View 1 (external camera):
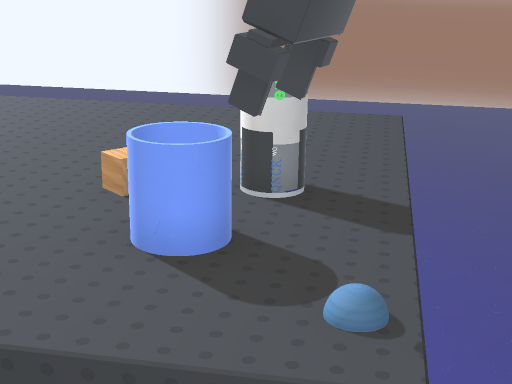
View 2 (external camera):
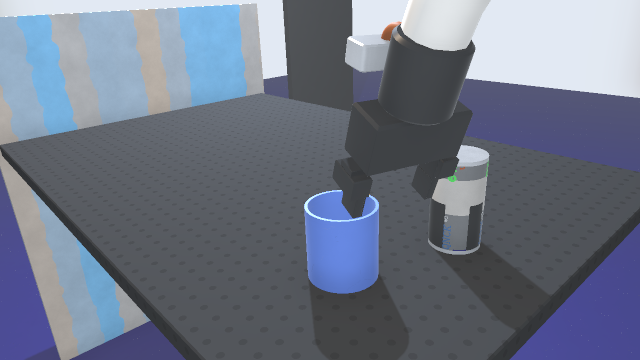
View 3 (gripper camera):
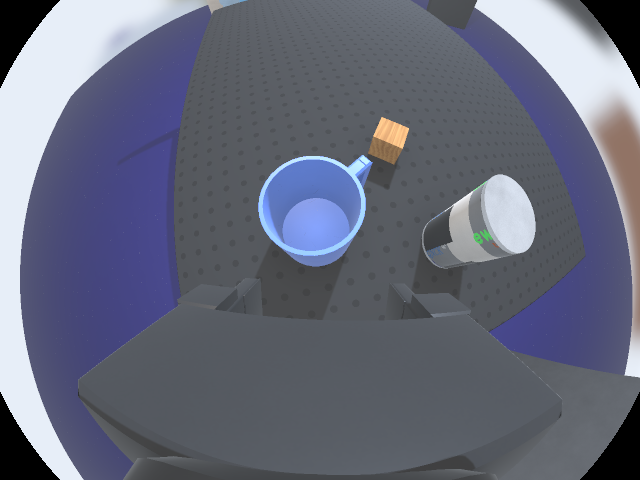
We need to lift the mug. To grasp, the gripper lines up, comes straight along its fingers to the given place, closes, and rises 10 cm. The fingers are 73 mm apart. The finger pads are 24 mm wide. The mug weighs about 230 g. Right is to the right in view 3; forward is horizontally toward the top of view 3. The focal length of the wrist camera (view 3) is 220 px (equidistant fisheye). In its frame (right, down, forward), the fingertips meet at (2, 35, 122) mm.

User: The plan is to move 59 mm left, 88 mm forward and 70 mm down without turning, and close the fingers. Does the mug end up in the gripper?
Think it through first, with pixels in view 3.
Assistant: Open fingertips: (230, 202) and (301, 202)
Their height above the table: 49 mm
Way in: clear.
The fingers overlap it by 47 mm from their tips.
Width at the pads: 8 mm
Once gripped, the pads press on it about 20° from head-on.
Weight: about 230 g
Center of mass: (318, 216)
The pads can hold that.
Answer: Yes
